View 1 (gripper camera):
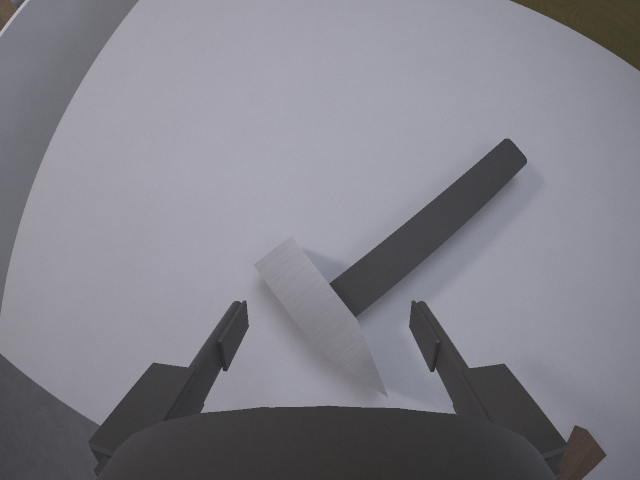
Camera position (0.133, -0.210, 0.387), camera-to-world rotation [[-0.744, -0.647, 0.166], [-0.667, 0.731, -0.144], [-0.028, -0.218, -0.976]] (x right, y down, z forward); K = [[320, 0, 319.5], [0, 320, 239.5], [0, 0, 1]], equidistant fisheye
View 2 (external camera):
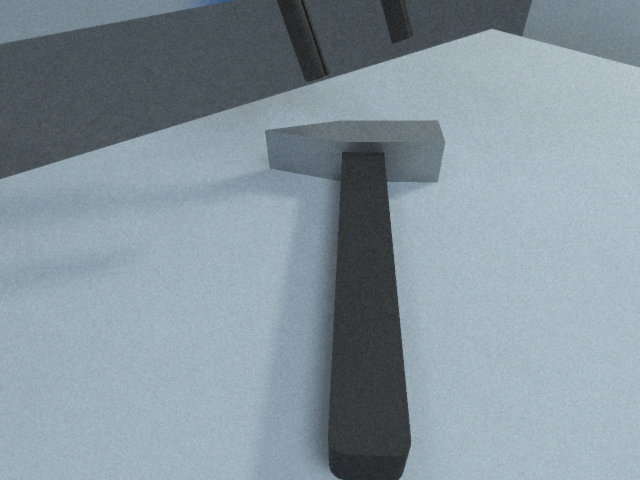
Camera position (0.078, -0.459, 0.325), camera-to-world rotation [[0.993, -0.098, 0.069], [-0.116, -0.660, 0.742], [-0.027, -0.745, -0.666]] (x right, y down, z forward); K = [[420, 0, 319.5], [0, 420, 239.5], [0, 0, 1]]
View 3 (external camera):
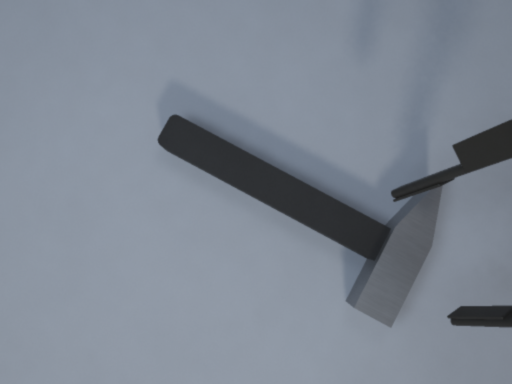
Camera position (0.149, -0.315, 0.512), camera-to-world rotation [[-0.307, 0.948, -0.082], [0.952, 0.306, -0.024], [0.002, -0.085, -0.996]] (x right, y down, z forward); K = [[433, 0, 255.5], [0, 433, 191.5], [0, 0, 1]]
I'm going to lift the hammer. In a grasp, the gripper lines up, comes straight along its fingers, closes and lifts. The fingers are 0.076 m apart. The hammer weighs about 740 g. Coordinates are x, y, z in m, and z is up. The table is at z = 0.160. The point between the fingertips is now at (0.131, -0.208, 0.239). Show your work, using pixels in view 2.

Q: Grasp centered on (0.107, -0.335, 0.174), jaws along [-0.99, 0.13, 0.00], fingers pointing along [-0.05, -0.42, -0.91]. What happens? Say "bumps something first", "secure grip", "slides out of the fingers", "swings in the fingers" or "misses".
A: Open fingertips: (278, 301) and (443, 300)
Their height above the table: 0.014 m
Way in: clear.
The fingers overlap it by 0.013 m from their tips.
Width at the pads: 0.028 m
Once gripped, the pads press on it about 5° from head-on.
Weight: about 740 g
Center of mass: (368, 159)
That's more twist than the pads can resist.
Answer: swings in the fingers
